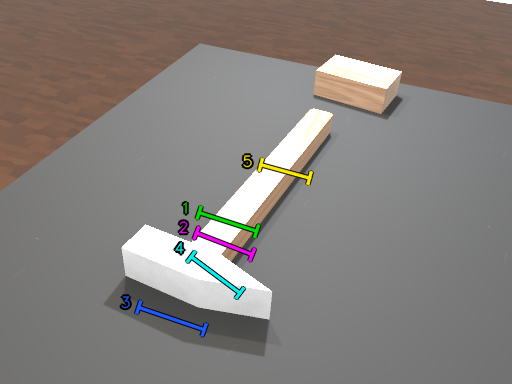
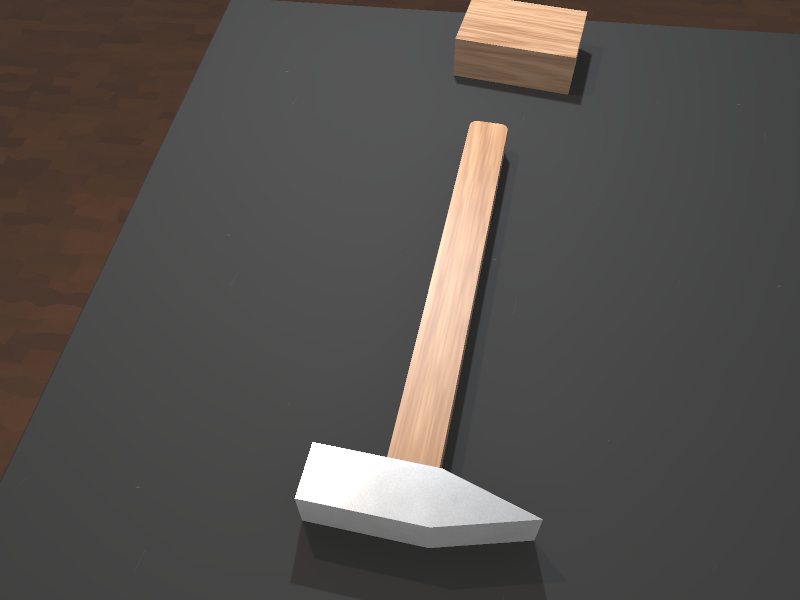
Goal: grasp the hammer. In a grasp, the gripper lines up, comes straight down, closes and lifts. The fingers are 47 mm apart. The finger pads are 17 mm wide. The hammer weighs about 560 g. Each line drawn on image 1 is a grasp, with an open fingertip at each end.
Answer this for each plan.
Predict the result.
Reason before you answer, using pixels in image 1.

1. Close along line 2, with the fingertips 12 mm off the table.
Open fingertips: [196, 232] and [252, 254]
Way in: clear.
The fingers overlap it by 8 mm from their tips.
Width at the pads: 24 mm
Once gripped, the pads press on it head-on.
Weight: about 560 g
Center of mass: [200, 255], 20 mm horizontally from the middle of where it's gripped
The pads can hold that.
Answer: It's held firmly, and lifts cleanly.
